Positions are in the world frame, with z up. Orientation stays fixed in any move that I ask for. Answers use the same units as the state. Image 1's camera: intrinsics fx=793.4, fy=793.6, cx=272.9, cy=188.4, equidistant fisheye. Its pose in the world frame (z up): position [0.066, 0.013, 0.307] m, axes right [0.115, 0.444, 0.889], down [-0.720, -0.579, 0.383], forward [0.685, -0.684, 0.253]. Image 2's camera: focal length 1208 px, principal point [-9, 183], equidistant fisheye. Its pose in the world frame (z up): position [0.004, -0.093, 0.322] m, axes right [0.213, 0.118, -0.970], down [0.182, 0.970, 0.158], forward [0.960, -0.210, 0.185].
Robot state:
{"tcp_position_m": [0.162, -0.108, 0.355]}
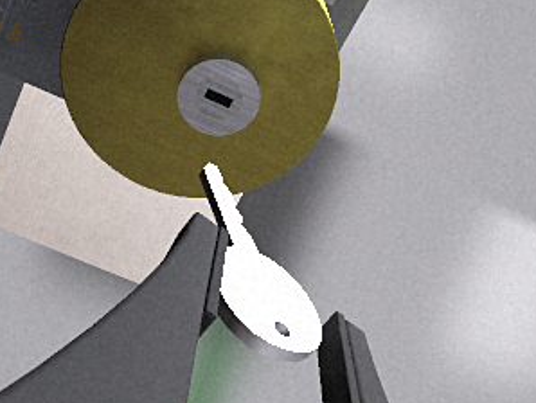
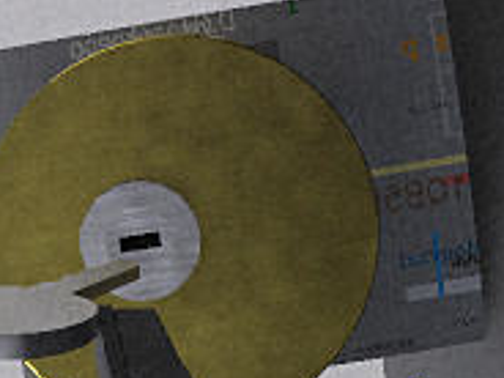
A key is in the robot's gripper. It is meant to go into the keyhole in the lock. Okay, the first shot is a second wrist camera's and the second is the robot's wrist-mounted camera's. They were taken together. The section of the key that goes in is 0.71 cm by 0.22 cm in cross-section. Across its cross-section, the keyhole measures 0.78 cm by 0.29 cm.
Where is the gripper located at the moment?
[0.162, -0.108, 0.355]
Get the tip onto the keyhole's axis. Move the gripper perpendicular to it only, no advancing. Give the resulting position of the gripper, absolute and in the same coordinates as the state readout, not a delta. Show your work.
Now at [0.162, -0.108, 0.355]
Move by [0.001, 0.003, 0.000]
x: 0.162 + 0.001 = 0.163
y: -0.108 + 0.003 = -0.105
z: 0.355 + 0.000 = 0.355
Final answer: [0.163, -0.105, 0.355]
